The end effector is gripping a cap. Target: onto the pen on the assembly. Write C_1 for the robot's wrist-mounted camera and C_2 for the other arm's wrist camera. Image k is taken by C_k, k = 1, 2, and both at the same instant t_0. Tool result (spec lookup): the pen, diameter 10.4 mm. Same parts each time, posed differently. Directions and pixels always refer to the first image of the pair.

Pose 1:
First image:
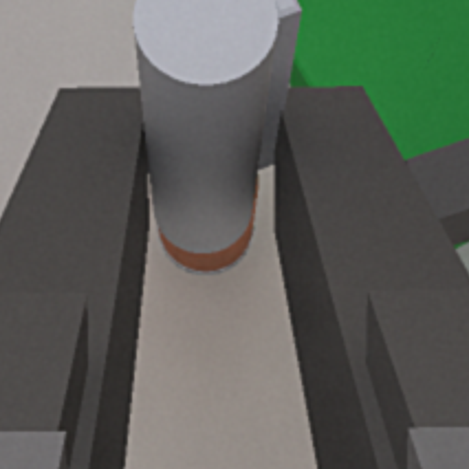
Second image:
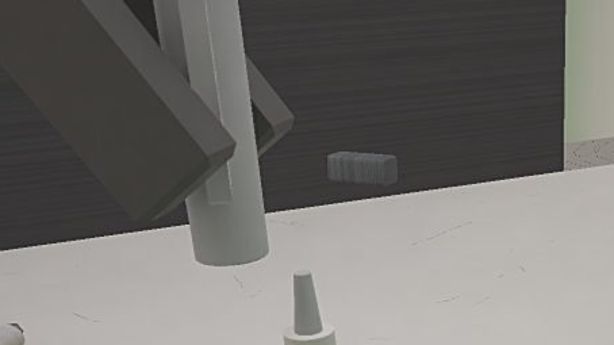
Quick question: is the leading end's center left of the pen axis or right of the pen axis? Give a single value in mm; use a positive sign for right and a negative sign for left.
-0.5
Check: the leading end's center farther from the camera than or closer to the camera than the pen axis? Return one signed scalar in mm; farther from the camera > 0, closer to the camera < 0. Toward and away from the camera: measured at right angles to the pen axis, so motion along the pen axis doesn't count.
-13.4
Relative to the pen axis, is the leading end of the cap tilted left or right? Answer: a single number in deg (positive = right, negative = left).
0.0

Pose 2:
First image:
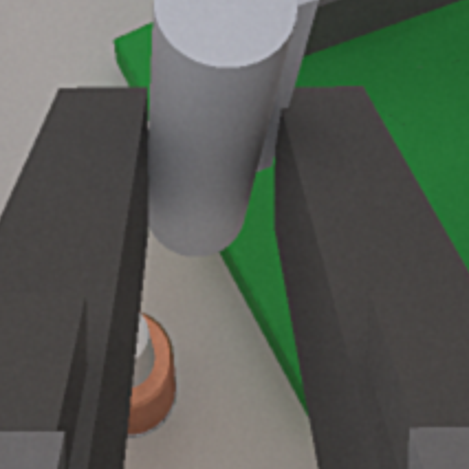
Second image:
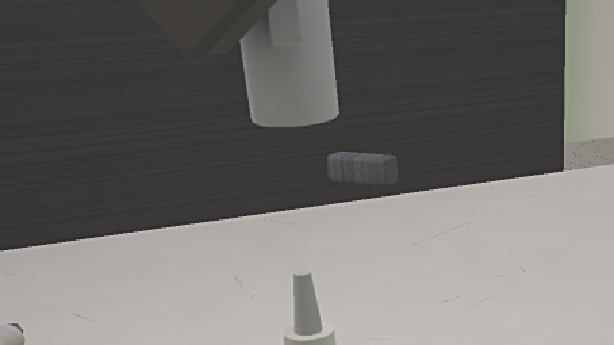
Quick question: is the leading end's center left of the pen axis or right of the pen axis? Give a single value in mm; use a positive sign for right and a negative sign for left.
12.8
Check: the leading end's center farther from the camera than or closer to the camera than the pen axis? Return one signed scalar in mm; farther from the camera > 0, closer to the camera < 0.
5.2
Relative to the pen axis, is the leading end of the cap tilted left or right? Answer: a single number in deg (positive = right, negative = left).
-2.9

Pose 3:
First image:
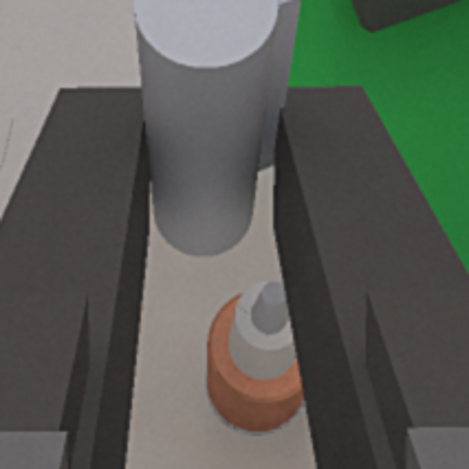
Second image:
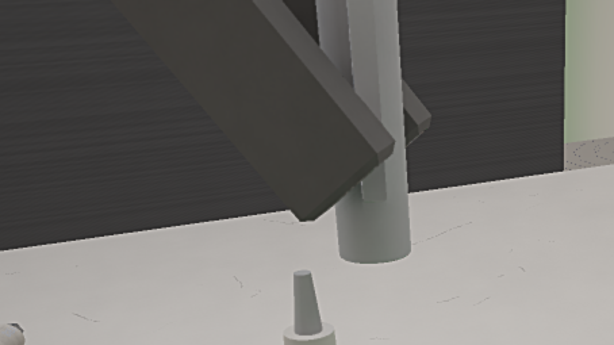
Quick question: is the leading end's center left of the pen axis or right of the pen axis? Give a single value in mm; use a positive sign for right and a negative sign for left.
-10.2
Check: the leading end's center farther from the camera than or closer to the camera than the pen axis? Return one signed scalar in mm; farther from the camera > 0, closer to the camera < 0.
9.9
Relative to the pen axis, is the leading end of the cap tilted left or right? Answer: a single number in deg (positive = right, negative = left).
0.0

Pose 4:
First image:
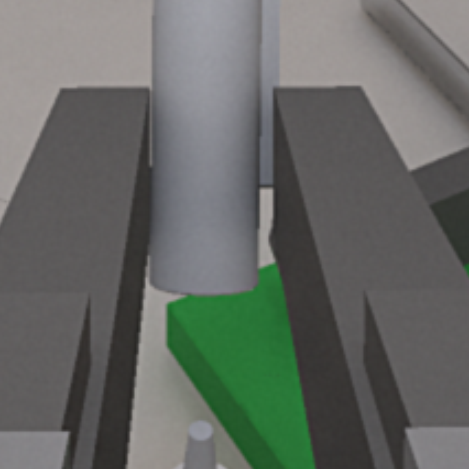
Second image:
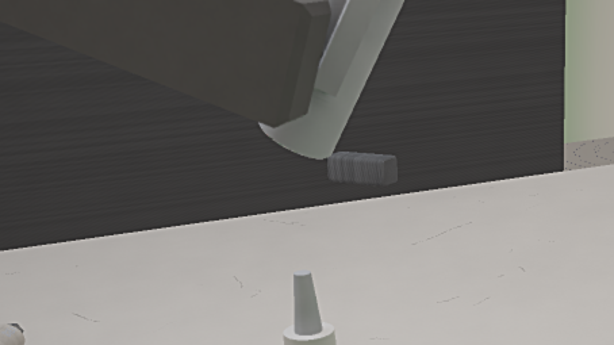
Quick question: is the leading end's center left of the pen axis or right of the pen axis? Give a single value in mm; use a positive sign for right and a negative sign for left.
0.1
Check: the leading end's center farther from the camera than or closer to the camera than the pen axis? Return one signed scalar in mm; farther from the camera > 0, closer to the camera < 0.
1.4
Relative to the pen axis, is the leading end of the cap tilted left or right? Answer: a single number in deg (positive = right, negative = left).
0.0

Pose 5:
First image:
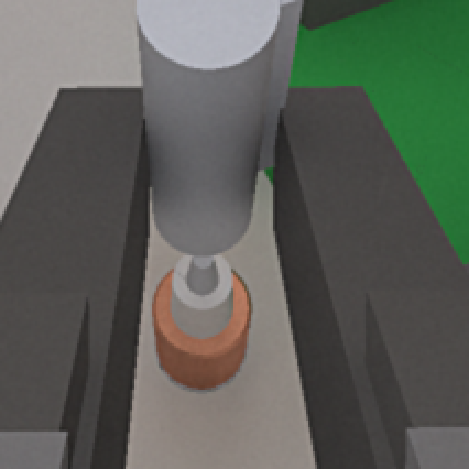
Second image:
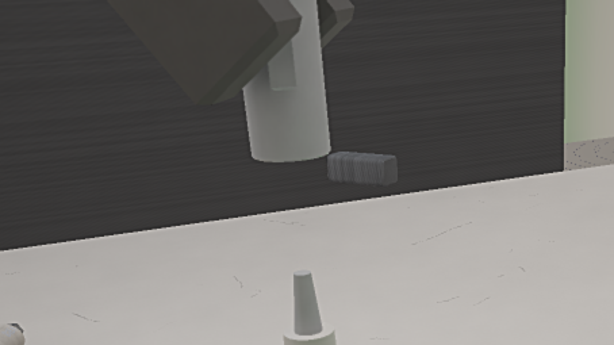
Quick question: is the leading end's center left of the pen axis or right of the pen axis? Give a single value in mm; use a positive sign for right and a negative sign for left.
-0.2
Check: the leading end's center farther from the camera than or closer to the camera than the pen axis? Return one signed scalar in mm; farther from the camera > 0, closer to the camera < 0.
0.4
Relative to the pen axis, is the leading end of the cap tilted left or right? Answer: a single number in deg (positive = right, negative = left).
-0.2

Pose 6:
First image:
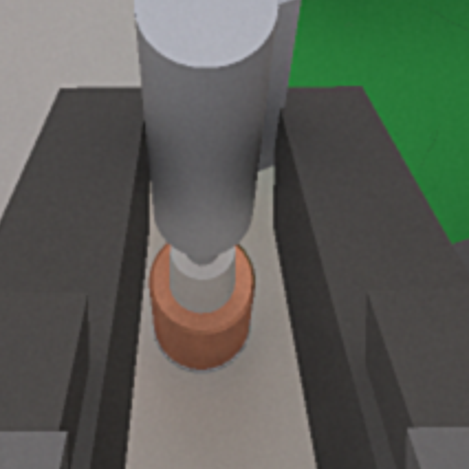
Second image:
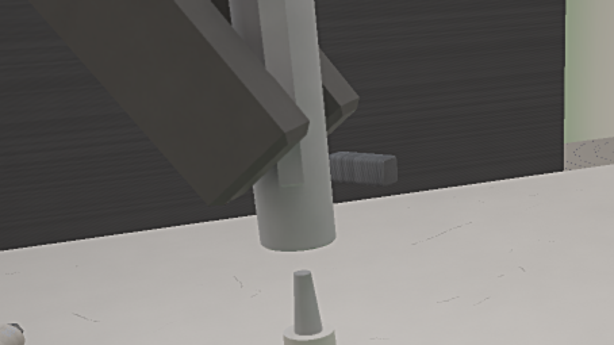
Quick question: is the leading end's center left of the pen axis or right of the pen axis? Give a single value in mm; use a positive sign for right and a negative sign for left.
0.0
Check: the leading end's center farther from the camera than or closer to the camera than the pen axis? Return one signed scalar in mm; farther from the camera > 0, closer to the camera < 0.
0.0
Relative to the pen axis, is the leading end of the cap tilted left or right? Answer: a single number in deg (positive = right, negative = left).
0.0
